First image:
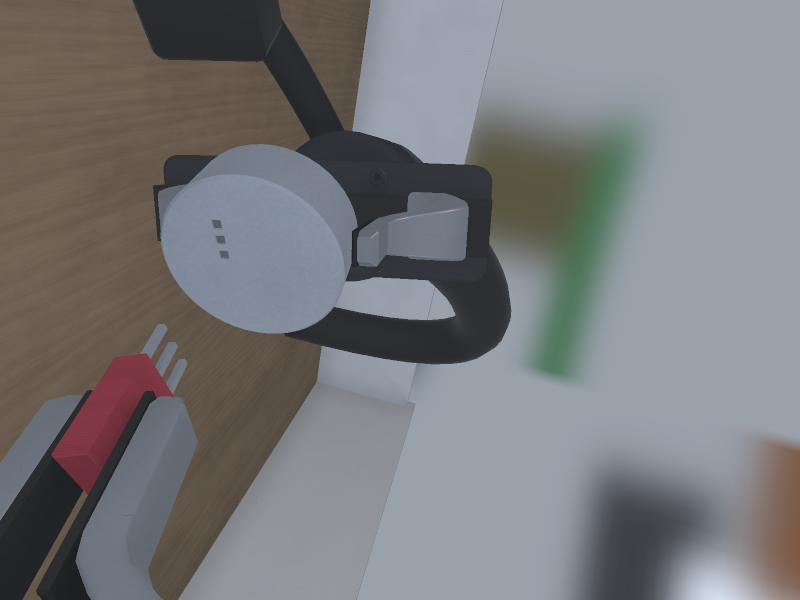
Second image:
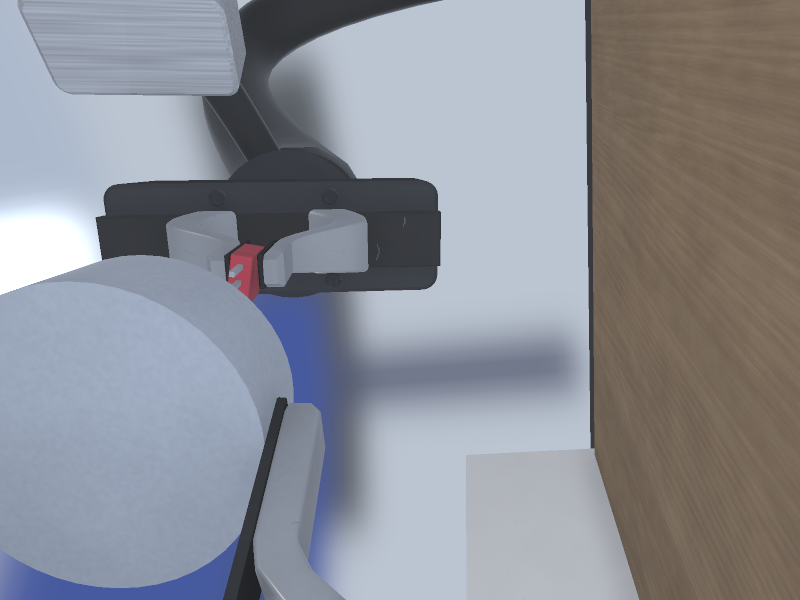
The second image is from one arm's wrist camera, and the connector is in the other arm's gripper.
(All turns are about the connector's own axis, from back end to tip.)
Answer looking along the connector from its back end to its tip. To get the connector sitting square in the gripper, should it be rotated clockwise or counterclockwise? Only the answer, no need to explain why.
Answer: Clockwise
